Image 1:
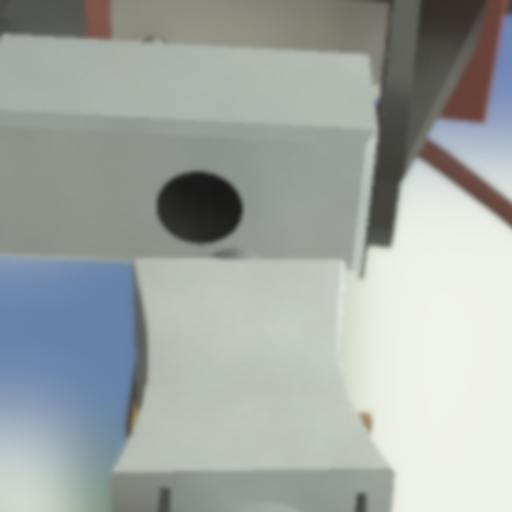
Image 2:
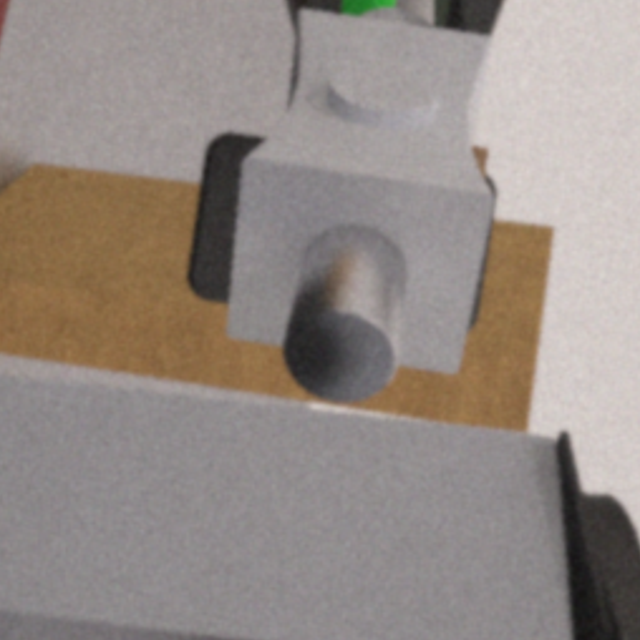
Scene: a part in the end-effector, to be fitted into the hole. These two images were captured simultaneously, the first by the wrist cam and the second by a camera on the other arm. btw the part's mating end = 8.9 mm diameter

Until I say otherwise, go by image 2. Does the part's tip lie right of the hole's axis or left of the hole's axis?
right

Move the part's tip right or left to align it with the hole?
left

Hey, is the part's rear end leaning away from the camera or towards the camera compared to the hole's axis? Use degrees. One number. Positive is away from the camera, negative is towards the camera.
+10.4

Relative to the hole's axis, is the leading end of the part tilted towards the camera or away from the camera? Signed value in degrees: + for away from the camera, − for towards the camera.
-10.4

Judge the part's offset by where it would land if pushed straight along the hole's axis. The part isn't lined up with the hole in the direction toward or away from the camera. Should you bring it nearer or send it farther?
Farther

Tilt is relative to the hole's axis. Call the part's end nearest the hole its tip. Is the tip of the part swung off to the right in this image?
No.
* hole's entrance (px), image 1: (199, 208)
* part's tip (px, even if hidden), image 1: (234, 283)
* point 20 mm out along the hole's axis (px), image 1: (189, 318)
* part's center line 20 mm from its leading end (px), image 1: (240, 376)
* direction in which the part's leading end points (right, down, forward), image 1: [-0.09, -0.48, 0.87]
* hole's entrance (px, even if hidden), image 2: (268, 472)
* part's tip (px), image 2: (339, 358)
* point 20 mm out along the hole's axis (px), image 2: (294, 287)
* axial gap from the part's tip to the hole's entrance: 8 mm
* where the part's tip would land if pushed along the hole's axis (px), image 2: (331, 443)
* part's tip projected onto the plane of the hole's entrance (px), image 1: (236, 239)

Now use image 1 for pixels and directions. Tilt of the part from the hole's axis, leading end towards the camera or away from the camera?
away

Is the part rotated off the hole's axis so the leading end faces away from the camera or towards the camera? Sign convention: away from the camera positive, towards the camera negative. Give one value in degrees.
+10.5
